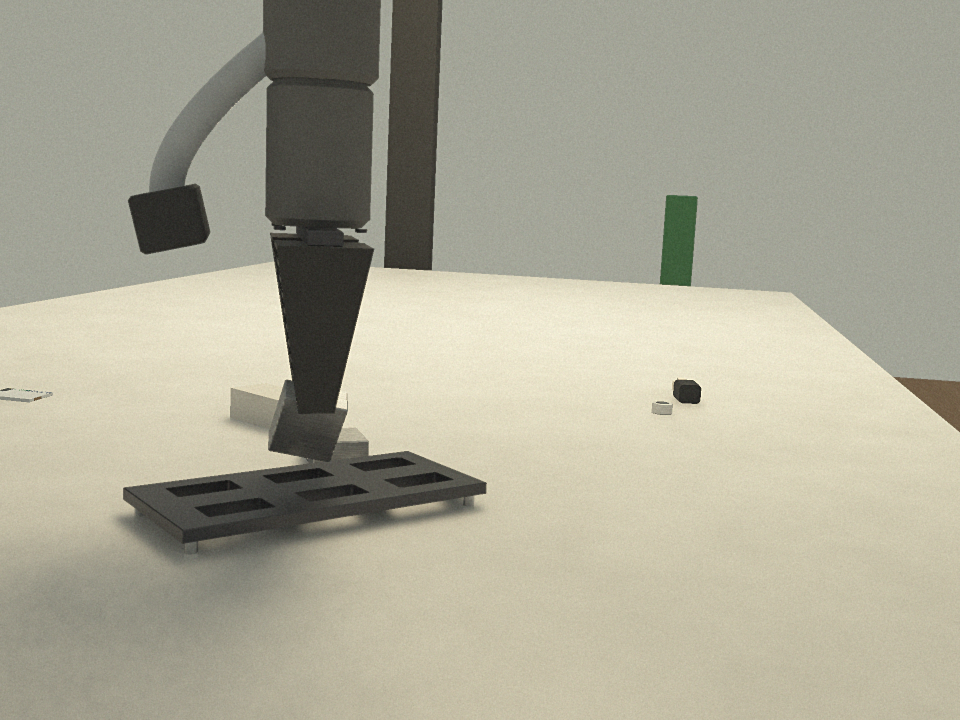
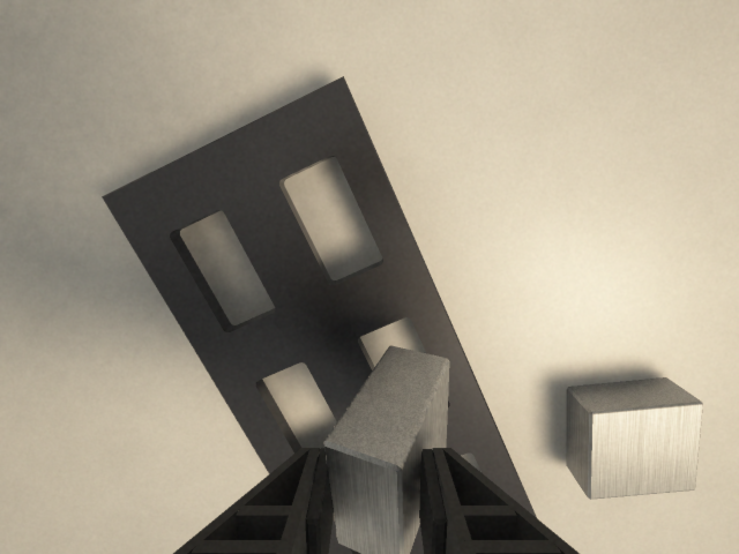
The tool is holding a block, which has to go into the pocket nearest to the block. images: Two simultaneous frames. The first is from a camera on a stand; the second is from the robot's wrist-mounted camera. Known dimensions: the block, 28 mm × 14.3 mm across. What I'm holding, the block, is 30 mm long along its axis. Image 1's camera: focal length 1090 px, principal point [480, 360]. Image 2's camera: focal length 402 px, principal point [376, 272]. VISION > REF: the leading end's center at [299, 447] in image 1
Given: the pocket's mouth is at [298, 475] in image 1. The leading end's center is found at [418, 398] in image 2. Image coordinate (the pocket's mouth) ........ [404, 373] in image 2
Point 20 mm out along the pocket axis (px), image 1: [299, 431]
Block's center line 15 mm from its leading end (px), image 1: [307, 421]
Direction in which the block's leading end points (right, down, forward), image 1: [-0.34, 0.81, 0.49]
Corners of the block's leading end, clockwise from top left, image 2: [391, 346], [447, 358], [444, 446], [394, 431]
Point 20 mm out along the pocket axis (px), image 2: [411, 417]
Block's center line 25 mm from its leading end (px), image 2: [375, 487]
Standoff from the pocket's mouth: 12 mm
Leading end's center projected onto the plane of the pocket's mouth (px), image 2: [414, 373]
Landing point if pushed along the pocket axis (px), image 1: [298, 474]
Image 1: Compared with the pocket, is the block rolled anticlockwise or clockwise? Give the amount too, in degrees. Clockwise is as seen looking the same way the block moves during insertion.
Clockwise, 25°
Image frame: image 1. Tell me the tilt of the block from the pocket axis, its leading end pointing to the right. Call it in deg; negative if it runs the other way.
-14
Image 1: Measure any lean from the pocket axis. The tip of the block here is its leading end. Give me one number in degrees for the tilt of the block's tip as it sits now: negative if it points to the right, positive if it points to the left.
+14°
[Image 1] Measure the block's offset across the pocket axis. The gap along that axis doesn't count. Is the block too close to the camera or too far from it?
Too far
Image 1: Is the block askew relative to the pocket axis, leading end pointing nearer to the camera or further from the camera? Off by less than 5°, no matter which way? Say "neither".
Further
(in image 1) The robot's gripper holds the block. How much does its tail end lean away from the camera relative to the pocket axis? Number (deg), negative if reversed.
-24
